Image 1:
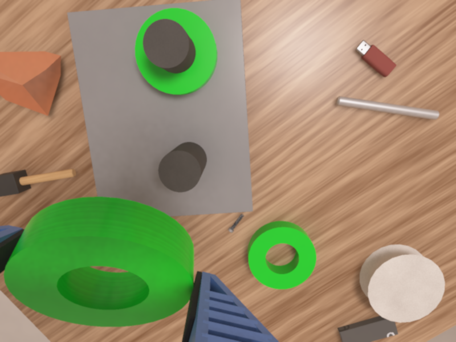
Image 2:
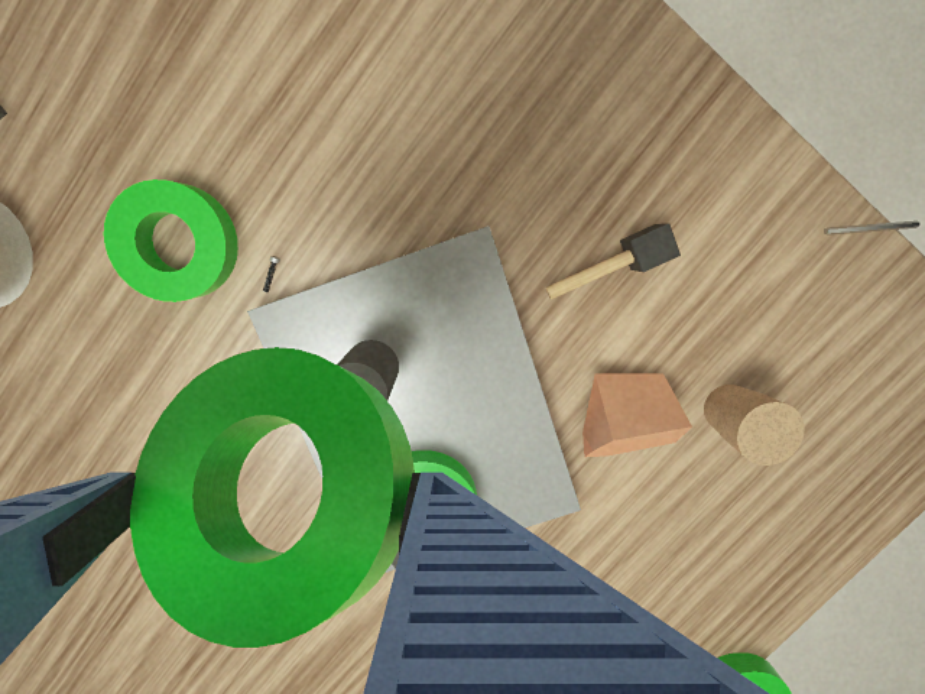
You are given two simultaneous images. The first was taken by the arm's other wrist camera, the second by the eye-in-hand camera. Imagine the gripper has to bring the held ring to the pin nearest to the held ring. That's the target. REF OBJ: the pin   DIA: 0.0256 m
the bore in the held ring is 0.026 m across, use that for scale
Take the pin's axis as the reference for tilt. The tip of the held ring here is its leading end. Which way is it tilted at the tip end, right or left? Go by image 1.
left
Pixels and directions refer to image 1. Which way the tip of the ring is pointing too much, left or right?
It points too much to the left.
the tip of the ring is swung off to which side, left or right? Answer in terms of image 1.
left
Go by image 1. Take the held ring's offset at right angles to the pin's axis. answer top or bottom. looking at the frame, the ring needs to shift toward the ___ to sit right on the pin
top
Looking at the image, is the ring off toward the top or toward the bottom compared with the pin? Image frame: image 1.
It's off toward the bottom of the image.
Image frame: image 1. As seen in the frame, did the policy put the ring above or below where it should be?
Below
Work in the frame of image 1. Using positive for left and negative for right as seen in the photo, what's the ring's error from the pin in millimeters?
+7 mm
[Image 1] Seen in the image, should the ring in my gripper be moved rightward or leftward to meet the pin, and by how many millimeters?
Rightward, 7 mm
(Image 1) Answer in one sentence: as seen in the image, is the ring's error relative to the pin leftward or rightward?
Its error is leftward.
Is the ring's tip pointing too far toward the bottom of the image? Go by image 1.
No
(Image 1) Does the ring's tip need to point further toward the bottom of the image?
Yes
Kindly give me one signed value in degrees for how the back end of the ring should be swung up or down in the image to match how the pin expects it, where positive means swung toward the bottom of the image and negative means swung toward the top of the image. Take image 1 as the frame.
-30°
